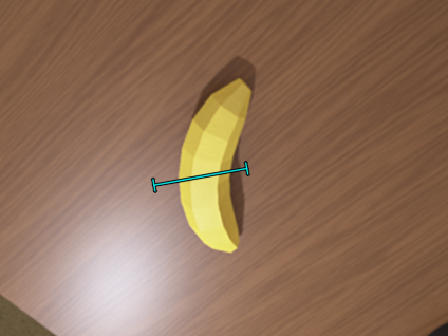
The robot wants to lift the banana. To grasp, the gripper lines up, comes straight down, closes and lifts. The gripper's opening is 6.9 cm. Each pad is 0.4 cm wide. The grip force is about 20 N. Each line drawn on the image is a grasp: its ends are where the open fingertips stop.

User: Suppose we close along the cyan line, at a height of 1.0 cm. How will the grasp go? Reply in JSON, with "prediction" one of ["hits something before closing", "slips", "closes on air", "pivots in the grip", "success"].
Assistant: {"prediction": "success"}
